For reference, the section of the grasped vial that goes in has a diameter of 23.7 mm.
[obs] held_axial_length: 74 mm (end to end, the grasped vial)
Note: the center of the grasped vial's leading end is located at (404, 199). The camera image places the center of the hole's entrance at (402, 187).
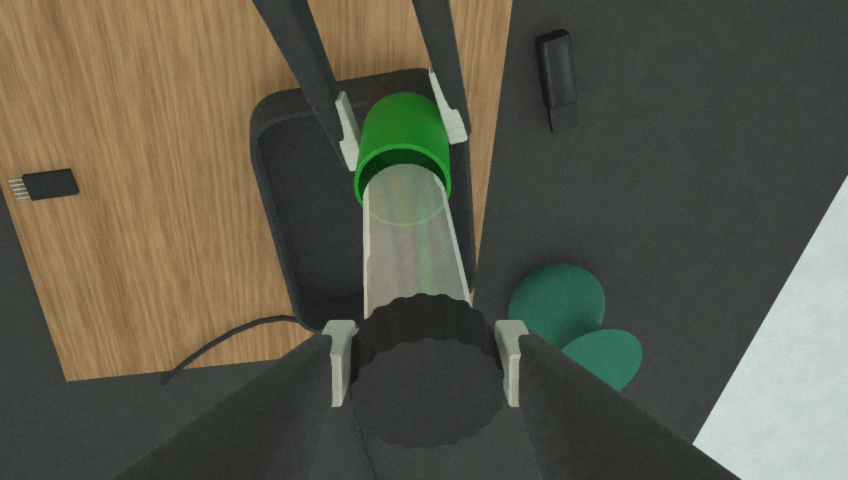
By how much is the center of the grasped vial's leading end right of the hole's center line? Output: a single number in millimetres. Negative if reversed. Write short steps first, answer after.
Tip at (404, 199), hole at (402, 187)
Gap along the axis ≈ 2.7 mm
Pushed straight in, it lands at (404, 194)
Its miss has a component of 2.7 px right
Scale that way ≈ 3.49 px/mm
Offset = 2.7 / 3.49 = 0.8 mm
So: 0.8
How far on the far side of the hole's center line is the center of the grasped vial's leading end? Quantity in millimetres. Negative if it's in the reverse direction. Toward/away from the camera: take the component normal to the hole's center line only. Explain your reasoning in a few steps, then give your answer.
Tip at (404, 199), hole at (402, 187)
Gap along the axis ≈ 2.7 mm
Pushed straight in, it lands at (404, 194)
Its miss has a component of 6.8 px farther from the camera
Scale that way ≈ 2.95 px/mm
Offset = 6.8 / 2.95 = 2.3 mm
So: 2.3
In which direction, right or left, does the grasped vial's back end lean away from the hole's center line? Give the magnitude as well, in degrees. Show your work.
Tip at (404, 199)
50 mm back along its center line: (418, 313)
If it were straight, that would be at (398, 323)
The difference has a component of 19.0 px right
At about 4.54 px/mm, that's 19.0 / 4.54 = 4.2 mm
Its back end leans asin(4.2 / 50) = 5° that way, so its tip points left
So: right, 5 deg
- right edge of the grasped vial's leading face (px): (441, 200)
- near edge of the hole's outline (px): (404, 148)
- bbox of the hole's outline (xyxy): [358, 148, 446, 223]
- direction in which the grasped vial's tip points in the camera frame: [-0.09, -0.55, 0.83]
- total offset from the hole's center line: 2.4 mm
